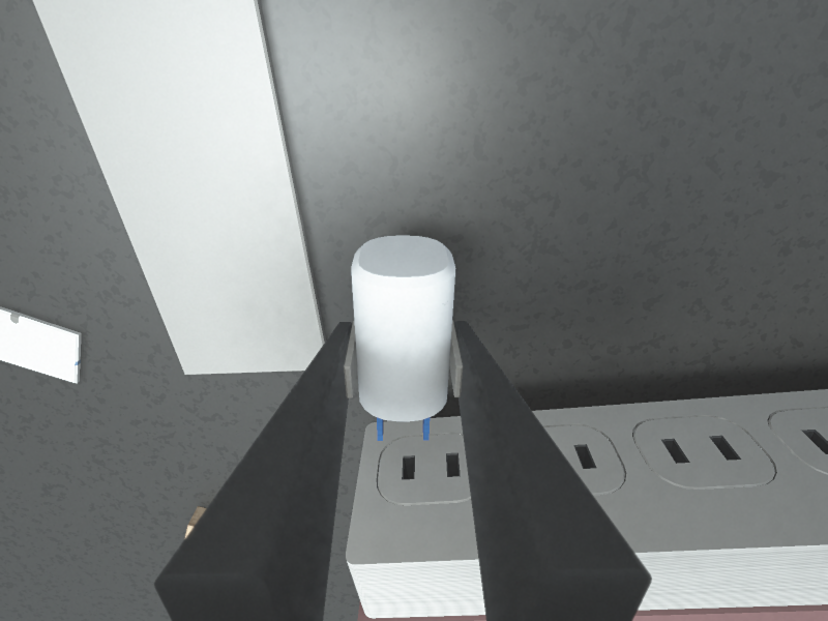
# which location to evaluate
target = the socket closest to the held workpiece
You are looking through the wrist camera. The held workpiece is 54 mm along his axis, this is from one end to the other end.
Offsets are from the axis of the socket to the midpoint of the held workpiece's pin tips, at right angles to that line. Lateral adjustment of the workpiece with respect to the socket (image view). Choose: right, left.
Right
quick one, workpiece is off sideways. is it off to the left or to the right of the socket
to the left
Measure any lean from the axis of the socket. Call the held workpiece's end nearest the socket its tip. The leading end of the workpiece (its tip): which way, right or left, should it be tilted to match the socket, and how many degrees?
Right, 8°
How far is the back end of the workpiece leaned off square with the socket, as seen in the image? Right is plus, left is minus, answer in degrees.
8°
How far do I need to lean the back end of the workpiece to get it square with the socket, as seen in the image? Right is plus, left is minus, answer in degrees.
-8°
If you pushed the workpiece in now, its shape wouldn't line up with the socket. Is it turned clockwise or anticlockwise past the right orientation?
It's turned anticlockwise past it.
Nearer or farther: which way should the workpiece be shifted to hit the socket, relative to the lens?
Nearer
